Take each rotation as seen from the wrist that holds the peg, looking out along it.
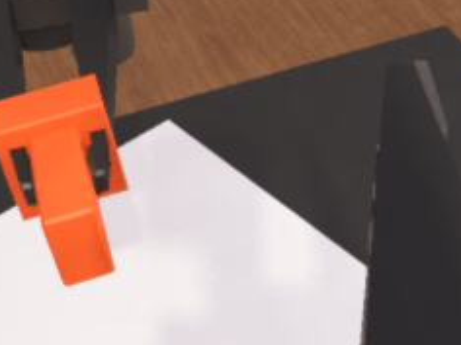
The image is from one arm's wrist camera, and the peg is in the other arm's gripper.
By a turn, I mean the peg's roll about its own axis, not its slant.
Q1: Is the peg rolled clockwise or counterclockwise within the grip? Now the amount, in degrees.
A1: clockwise, 6 degrees
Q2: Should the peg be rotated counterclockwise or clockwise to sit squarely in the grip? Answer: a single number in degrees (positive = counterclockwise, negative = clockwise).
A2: 6
